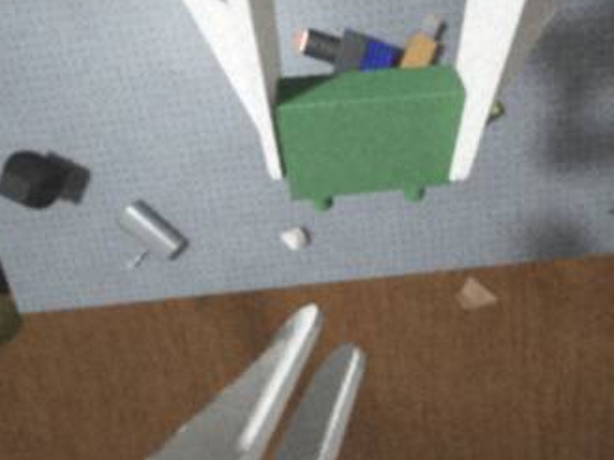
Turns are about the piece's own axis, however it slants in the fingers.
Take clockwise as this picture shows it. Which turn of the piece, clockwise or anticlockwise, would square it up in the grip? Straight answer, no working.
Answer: Clockwise
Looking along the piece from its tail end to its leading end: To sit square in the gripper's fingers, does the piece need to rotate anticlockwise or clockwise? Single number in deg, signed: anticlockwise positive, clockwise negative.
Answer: -7
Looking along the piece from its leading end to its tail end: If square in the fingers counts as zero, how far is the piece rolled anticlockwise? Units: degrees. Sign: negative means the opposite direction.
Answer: -7
